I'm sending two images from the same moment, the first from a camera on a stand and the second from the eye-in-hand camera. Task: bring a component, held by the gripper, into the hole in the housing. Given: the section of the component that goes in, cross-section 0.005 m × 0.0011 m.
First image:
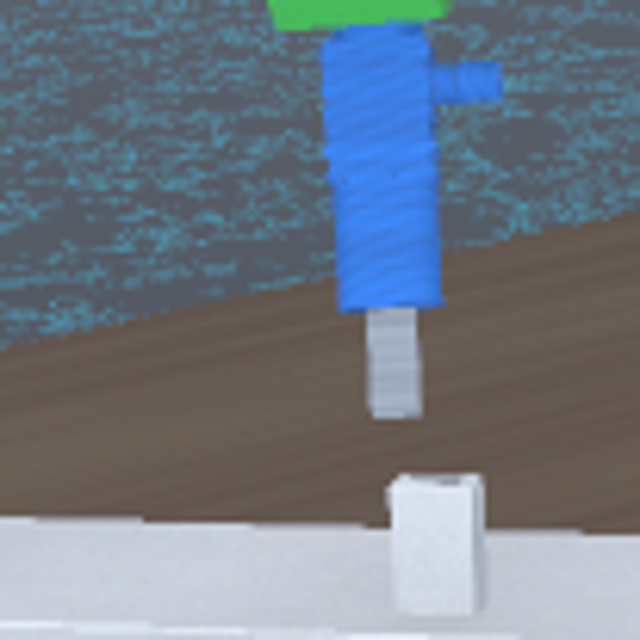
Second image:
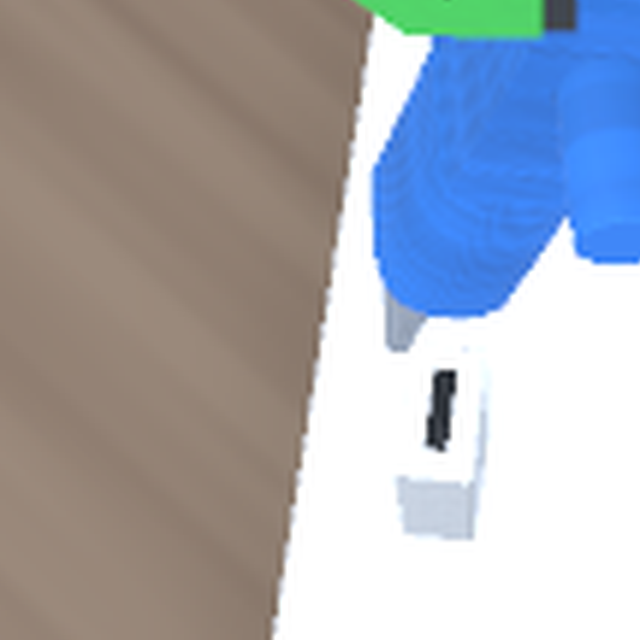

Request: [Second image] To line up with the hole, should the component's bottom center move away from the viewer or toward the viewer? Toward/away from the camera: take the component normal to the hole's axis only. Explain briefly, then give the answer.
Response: The second image: bottom at (393, 315), hole at (440, 409)
The first image: bottom at (396, 417), hole at (435, 479)
Let g be the gap along the axis, d the offset away from the second image's camera, and s the offset to the right in the second image
s ≈ -2.2 mm
In the second image it looks 5.7 mm out along the axis: 0.34 g + 0.94 d + 0.03 s = 5.7
In the first image it looks 6.6 mm out along the axis: 0.96 g + 0.01 d + 0.26 s = 6.6
Solving: g = 7.4 mm, d = 3.4 mm
=> Toward
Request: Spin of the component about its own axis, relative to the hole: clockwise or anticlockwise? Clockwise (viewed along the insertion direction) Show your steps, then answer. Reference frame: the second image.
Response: Across its bottom, its midline runs from (383, 314) to (402, 315)
Matched to the hole, that would run from (383, 313) to (402, 317)
So it's rolled about 12° anticlockwise
=> Anticlockwise
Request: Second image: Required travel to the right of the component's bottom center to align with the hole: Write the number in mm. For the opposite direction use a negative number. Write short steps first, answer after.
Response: Bottom at (393, 315), hole at (440, 409)
Gap along the axis ≈ 7.3 mm
Pushed straight in, it lands at (399, 360)
Its miss has a component of 35.5 px to the left
Scale that way ≈ 16.37 px/mm
Offset = 35.5 / 16.37 = 2.2 mm
=> 2.2
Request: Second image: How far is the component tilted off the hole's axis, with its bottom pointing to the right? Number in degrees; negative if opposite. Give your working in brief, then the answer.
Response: Bottom at (393, 315)
20 mm back along its center line: (493, 144)
If it were straight, that would be at (370, 154)
The difference has a component of 123.3 px to the right
At about 21.0 px/mm, that's 123.3 / 21.0 = 5.9 mm
Its top leans asin(5.9 / 20) = 17° that way, so its bottom points to the left
=> -17
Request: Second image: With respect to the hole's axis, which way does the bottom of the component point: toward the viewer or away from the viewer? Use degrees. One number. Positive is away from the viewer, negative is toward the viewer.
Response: -1
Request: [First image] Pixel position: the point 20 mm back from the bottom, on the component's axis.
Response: (386, 223)
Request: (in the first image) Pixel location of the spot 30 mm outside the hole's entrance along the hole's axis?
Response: (420, 195)
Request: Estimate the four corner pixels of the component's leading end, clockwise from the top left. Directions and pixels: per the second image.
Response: (380, 276), (399, 276), (405, 354), (386, 354)
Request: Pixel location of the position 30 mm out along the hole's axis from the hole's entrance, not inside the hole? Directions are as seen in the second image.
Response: (421, 190)
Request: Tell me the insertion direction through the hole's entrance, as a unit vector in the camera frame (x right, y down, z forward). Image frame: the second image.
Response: [-0.02, 0.35, 0.94]
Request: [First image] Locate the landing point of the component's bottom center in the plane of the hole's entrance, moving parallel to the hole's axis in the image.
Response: (400, 486)
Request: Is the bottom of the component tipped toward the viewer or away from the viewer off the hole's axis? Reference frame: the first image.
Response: Toward
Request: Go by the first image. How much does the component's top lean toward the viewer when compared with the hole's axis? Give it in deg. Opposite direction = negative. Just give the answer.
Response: -17
